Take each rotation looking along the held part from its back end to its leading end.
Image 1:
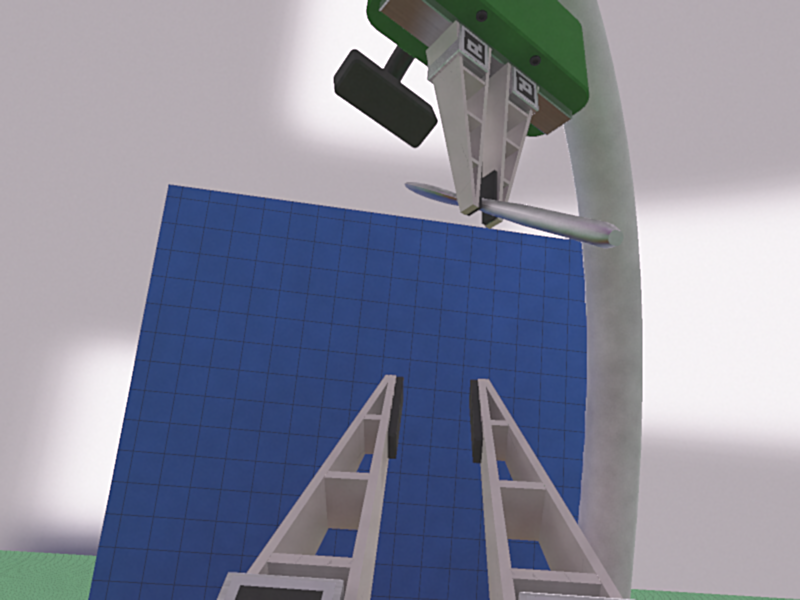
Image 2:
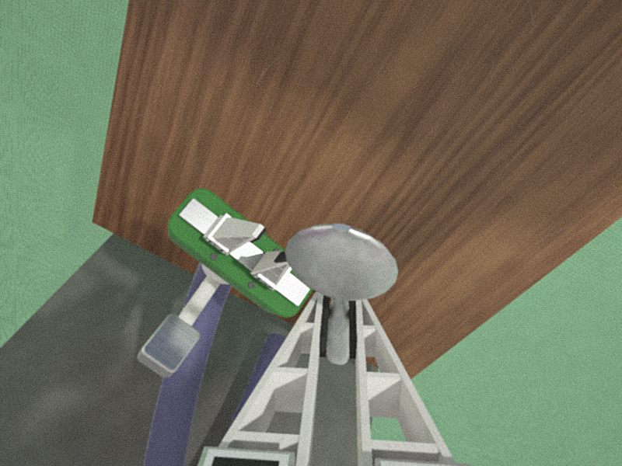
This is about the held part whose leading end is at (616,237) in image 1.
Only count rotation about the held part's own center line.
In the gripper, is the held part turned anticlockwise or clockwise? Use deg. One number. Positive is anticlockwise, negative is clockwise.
-9
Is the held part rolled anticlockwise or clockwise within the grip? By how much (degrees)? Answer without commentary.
9 deg clockwise
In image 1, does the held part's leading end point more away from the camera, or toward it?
toward
